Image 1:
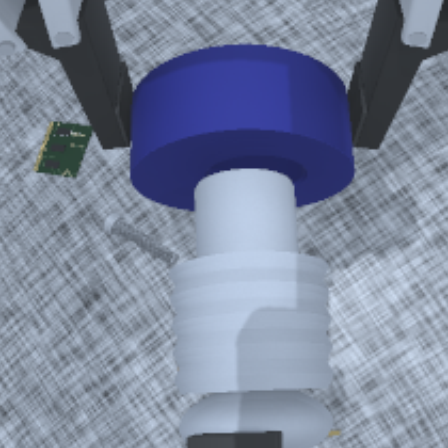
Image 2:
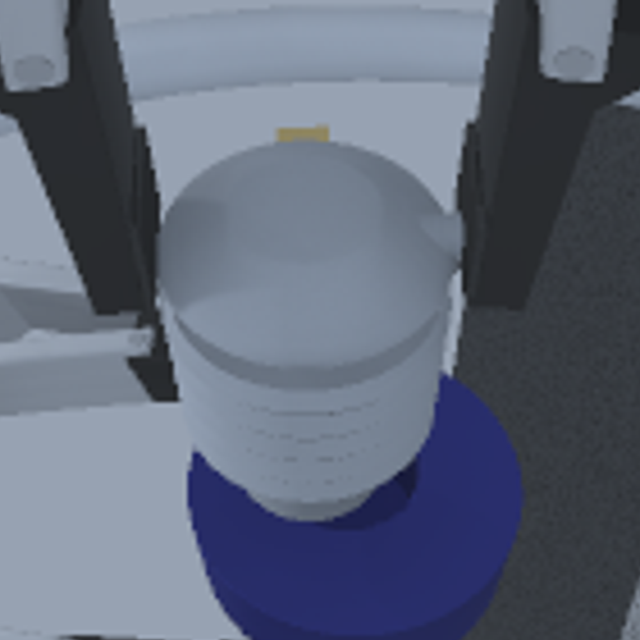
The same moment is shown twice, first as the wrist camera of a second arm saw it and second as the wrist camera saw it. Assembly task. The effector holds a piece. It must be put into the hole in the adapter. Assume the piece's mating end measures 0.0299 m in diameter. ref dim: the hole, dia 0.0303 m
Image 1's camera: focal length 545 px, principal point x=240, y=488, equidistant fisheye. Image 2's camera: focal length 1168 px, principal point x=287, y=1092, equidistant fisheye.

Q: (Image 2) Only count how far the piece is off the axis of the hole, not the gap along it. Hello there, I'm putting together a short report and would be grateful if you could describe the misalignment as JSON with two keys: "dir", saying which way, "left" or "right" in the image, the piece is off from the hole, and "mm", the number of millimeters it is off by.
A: {"dir": "left", "mm": 8}

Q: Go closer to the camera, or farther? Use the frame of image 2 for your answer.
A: Farther.
